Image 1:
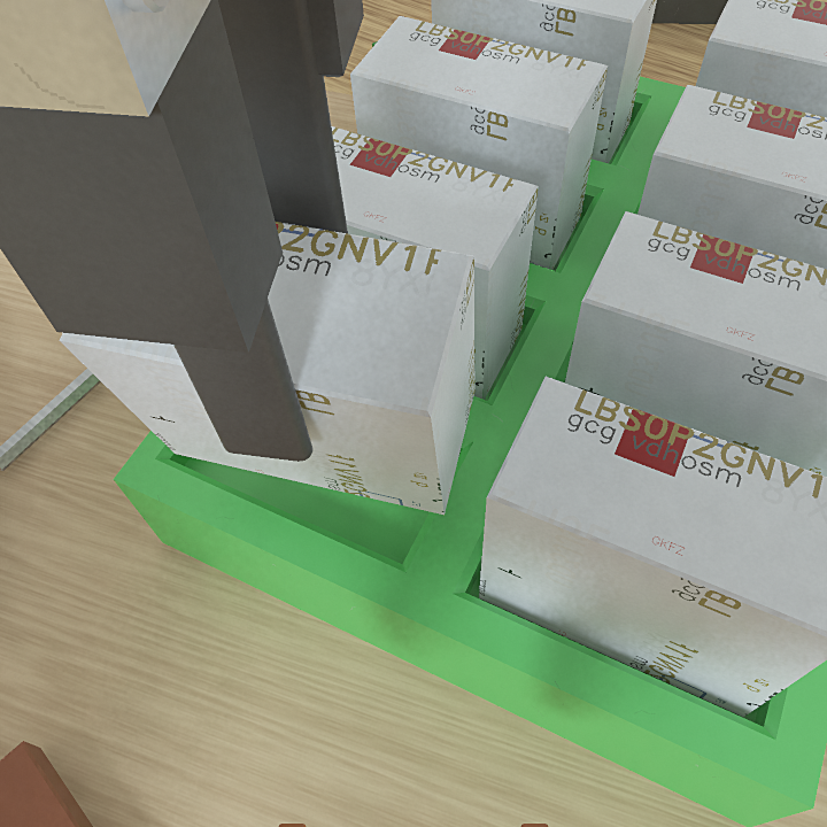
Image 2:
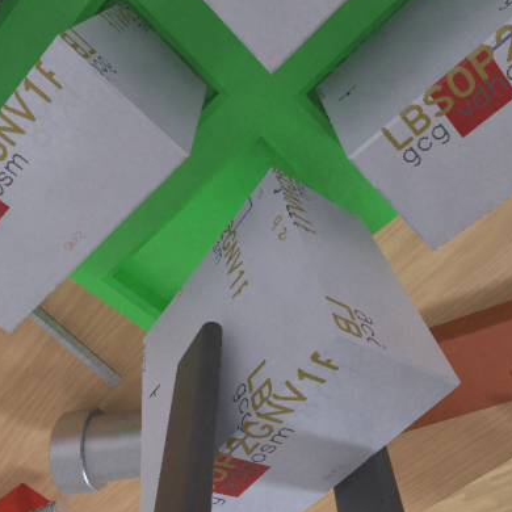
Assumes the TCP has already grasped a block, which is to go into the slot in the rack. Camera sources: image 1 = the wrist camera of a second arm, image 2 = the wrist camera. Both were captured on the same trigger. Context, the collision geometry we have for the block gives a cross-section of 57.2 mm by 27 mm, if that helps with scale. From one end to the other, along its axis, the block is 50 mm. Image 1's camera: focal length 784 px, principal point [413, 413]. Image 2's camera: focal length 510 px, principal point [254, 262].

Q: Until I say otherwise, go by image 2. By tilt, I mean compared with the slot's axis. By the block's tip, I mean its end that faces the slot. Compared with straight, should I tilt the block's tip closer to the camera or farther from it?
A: Farther from the camera.
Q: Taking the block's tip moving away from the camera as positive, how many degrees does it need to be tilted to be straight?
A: 4°
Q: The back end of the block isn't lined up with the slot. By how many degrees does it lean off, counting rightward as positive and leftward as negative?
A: +9°
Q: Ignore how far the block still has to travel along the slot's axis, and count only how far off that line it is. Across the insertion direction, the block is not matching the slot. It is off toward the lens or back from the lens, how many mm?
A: Toward the lens, 4 mm.
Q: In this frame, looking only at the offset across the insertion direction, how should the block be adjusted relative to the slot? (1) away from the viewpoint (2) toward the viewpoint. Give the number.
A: 1
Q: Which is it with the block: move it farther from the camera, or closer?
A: Move it farther from the camera, 4 mm.
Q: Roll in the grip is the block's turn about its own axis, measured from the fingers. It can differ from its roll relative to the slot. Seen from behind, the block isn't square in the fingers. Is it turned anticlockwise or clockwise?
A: clockwise
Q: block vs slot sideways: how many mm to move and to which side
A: 7 mm, left
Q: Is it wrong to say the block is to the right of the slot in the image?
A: No
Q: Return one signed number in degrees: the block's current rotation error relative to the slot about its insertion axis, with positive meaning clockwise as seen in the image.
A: -11
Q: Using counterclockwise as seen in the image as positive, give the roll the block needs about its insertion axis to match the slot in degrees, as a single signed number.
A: -11
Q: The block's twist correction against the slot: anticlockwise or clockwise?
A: The twist correction is clockwise.
